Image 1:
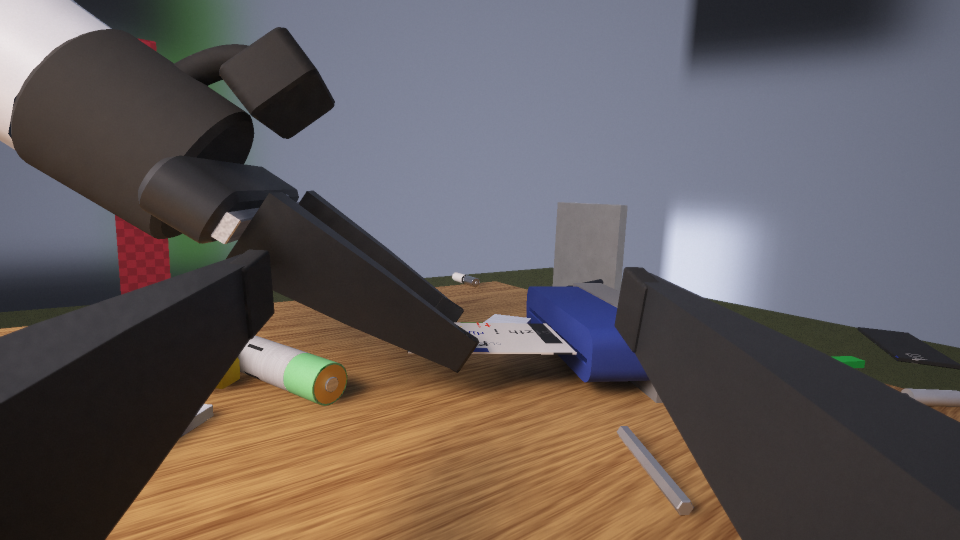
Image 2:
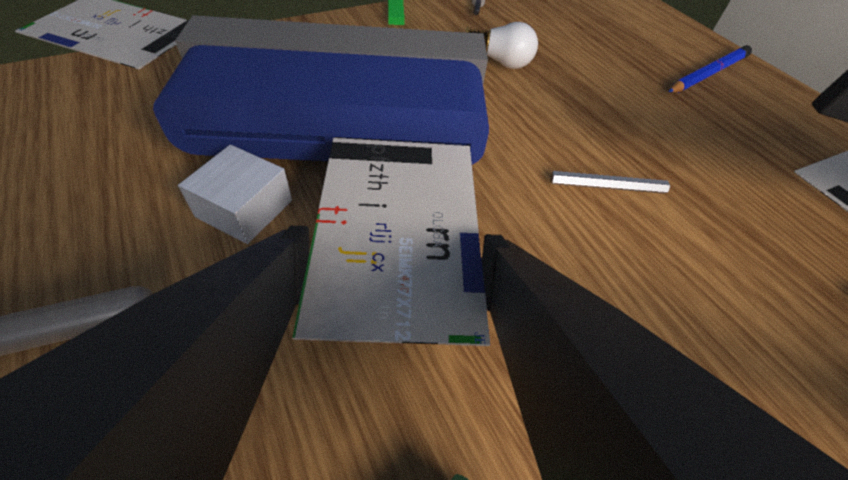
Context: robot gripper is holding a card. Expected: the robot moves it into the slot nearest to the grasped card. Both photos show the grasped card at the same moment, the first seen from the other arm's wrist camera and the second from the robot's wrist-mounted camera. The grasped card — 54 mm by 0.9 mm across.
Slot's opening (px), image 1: (568, 345)
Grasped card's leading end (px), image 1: (560, 337)
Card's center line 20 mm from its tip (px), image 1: (526, 337)
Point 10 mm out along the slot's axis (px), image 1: (551, 345)
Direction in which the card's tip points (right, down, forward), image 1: [0.99, 0.03, 0.16]
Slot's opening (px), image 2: (402, 143)
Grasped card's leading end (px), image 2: (402, 142)
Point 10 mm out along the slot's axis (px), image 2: (401, 160)
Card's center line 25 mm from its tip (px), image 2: (400, 186)
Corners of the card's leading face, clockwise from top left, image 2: (337, 137), (466, 145), (465, 147), (337, 139)
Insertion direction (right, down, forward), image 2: [0.00, -0.79, 0.61]
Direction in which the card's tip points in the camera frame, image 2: [0.00, -0.78, 0.63]
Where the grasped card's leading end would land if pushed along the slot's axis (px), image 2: (402, 134)
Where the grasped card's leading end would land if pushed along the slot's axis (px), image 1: (568, 337)
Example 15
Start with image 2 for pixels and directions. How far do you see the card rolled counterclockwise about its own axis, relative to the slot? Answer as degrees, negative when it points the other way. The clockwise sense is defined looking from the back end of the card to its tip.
-1
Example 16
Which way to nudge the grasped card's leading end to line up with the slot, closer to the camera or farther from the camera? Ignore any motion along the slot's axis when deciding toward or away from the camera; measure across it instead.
Farther
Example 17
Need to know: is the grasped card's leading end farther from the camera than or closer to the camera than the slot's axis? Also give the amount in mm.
4.7 mm closer
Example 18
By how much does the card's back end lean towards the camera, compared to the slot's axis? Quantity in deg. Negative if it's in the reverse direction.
+1
